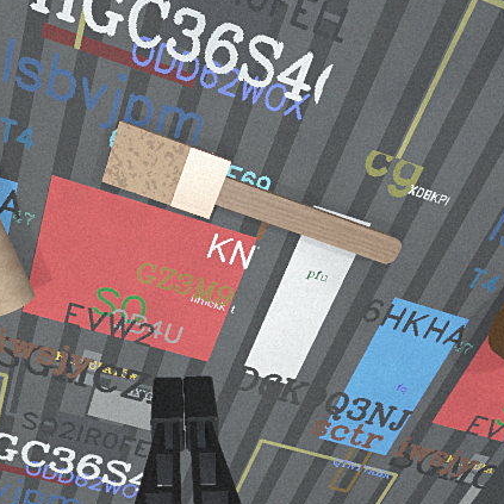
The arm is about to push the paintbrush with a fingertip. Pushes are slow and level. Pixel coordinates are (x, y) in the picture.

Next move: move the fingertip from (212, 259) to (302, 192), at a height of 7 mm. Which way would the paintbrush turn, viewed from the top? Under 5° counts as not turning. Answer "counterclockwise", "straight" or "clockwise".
counterclockwise
